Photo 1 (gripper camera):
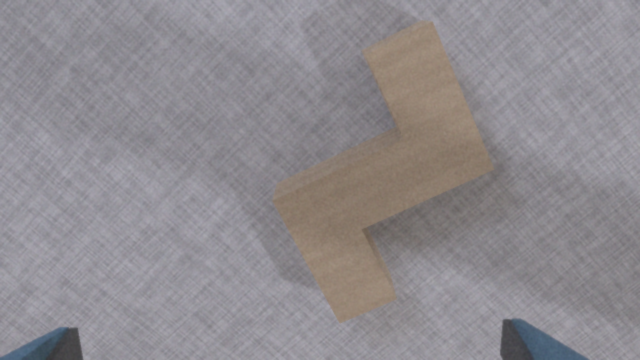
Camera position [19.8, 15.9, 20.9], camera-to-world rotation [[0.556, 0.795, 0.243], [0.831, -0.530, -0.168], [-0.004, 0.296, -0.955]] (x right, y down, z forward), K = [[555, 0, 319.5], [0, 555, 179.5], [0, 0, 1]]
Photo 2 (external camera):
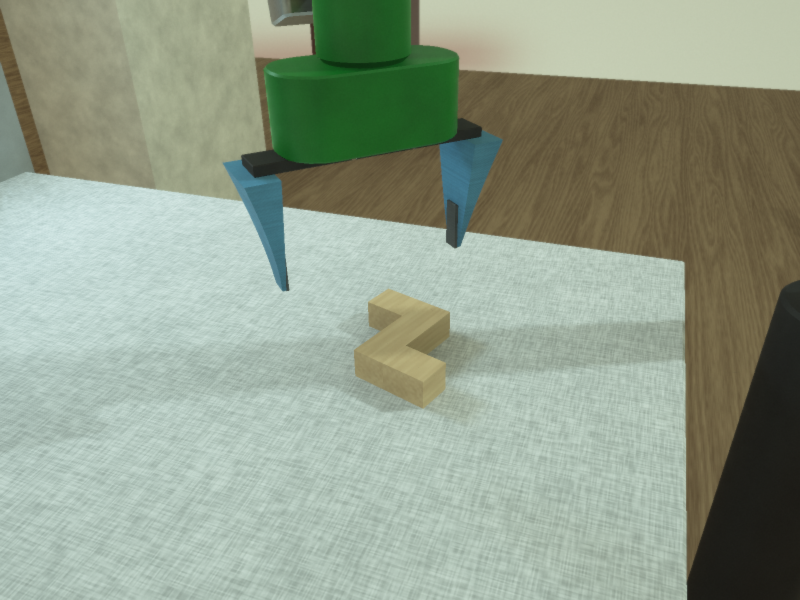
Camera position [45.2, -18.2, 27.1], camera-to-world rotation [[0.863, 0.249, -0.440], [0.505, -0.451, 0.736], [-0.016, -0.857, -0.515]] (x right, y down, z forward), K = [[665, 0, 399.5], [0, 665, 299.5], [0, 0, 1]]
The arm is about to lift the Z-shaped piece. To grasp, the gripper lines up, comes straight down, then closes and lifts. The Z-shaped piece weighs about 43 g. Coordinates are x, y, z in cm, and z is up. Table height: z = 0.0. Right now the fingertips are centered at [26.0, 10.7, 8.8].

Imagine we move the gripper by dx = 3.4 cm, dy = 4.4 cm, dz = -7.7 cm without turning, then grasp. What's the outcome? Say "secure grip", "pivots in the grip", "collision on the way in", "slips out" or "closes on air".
collision on the way in

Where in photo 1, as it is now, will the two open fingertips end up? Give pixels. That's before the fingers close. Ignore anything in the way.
[309, 238] and [583, 232]

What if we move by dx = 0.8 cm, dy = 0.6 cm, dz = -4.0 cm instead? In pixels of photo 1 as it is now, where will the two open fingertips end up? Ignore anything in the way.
[161, 282] and [489, 275]

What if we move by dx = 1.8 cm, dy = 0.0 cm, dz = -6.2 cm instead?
[183, 281] and [471, 275]

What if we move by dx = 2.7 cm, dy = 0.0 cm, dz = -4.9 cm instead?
[190, 318] and [494, 312]
